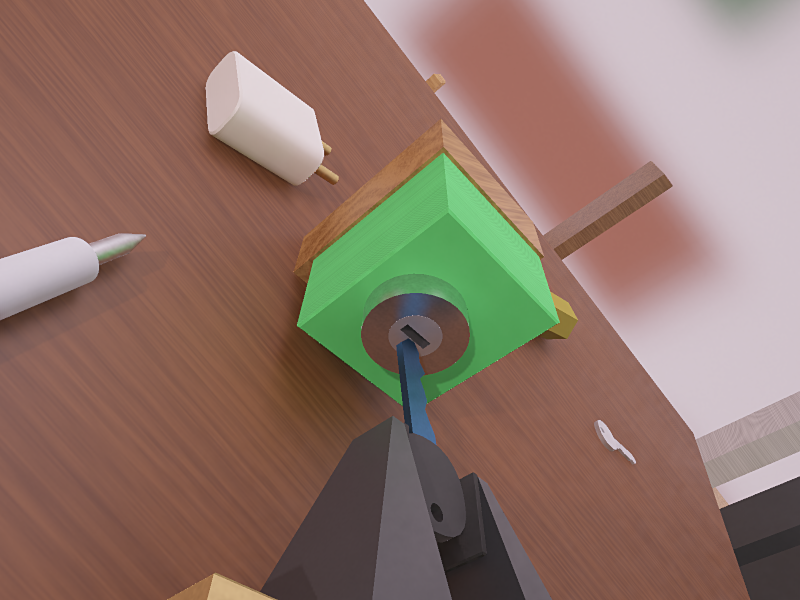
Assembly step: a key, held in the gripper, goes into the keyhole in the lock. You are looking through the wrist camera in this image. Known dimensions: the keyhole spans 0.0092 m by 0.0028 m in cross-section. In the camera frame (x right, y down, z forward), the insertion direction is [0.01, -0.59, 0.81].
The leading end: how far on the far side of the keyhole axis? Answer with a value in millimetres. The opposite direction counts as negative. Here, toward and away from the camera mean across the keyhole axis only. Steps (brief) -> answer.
Leading end at (408, 342), keyhole at (415, 336)
Gap along the axis ≈ 0.4 mm
Pushed straight in, it lands at (408, 341)
Its miss has a component of 4.8 px further from the camera
Scale that way ≈ 2.83 px/mm
Offset = 4.8 / 2.83 = 1.7 mm
Answer: 1.7
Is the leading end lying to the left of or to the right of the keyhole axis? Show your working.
Leading end at (408, 342), keyhole at (415, 336)
Gap along the axis ≈ 0.4 mm
Pushed straight in, it lands at (408, 341)
Its miss has a component of 6.8 px to the left
Scale that way ≈ 3.73 px/mm
Offset = 6.8 / 3.73 = 1.8 mm
Answer: Left
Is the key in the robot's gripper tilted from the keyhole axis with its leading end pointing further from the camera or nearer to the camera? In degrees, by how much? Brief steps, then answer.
Leading end at (408, 342)
50 mm back along its center line: (432, 522)
If it were straight, that would be at (406, 507)
The difference has a component of 16.8 px further from the camera
At about 2.87 px/mm, that's 16.8 / 2.87 = 5.9 mm
Its back end leans asin(5.9 / 50) = 7° that way, so its leading end points nearer to the camera
Answer: Nearer, 7°
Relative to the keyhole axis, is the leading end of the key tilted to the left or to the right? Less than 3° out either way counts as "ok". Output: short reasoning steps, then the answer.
Leading end at (408, 342)
50 mm back along its center line: (432, 522)
If it were straight, that would be at (406, 507)
The difference has a component of 26.3 px to the right
At about 4.94 px/mm, that's 26.3 / 4.94 = 5.3 mm
Its back end leans asin(5.3 / 50) = 6° that way, so its leading end points to the left
Answer: Left
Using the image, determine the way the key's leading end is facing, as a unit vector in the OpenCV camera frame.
[-0.10, -0.68, 0.73]
